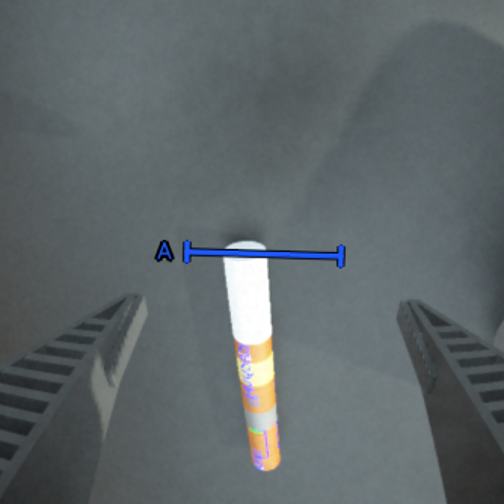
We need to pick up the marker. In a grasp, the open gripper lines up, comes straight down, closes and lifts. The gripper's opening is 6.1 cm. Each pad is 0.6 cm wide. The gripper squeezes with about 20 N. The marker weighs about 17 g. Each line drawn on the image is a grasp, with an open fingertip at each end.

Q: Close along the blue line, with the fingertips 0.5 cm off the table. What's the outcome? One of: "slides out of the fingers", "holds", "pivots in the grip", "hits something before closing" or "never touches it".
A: holds
